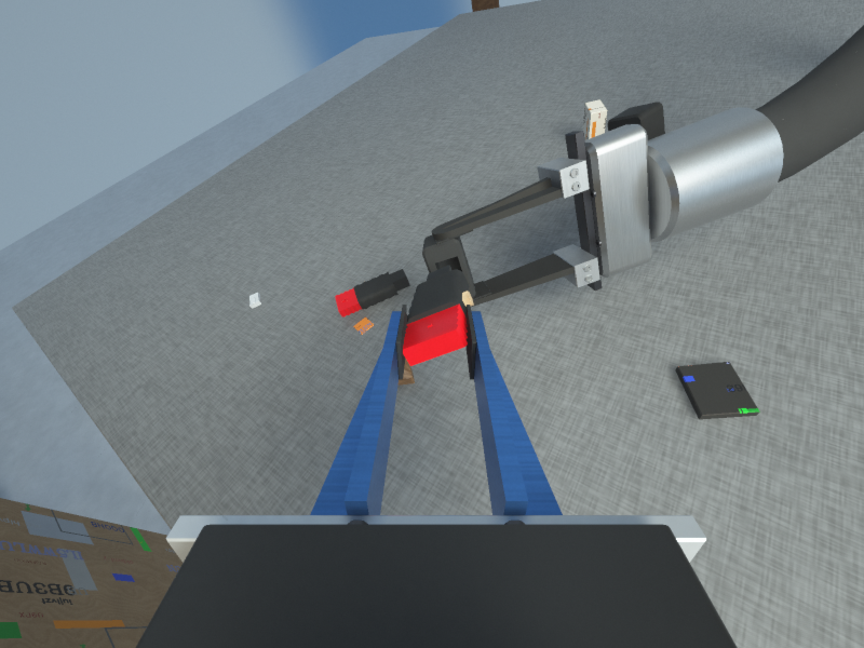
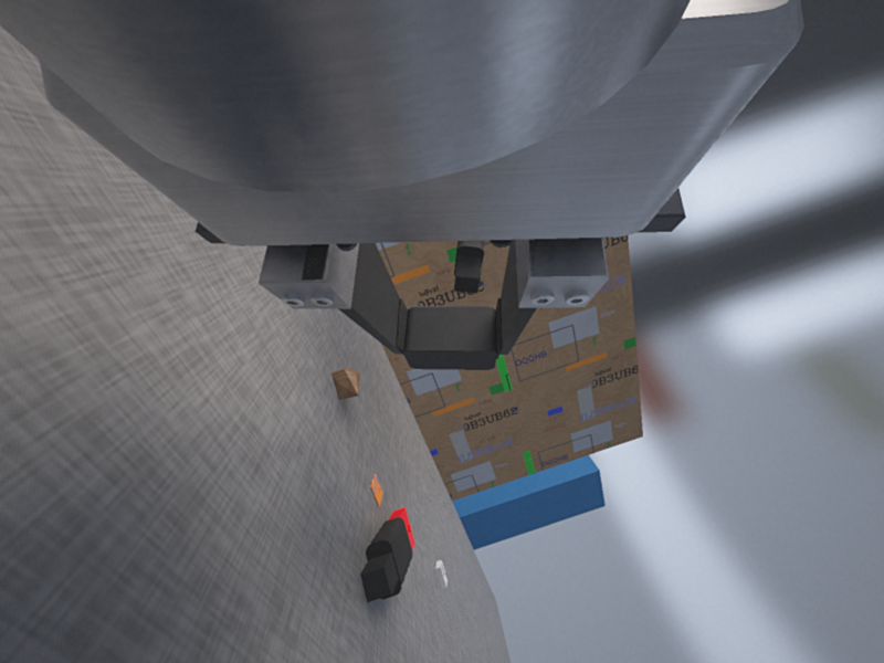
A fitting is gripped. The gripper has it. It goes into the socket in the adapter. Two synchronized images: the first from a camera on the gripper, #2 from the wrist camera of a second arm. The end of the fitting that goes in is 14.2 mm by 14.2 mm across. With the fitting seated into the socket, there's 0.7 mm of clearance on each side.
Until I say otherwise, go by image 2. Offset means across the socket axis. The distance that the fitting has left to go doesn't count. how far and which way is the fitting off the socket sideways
4.3 mm right
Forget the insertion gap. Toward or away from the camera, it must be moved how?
Toward the camera
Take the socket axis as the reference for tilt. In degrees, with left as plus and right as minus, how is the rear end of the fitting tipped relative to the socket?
-3.3°
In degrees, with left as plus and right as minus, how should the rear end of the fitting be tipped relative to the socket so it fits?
+3.3°
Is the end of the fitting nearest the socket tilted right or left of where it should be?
left
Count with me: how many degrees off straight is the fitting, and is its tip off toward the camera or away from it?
2.6 degrees, toward the camera.
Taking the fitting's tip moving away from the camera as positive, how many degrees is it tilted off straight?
-2.6°
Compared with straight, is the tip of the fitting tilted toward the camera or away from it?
The tip is tilted 2.6° toward the camera.
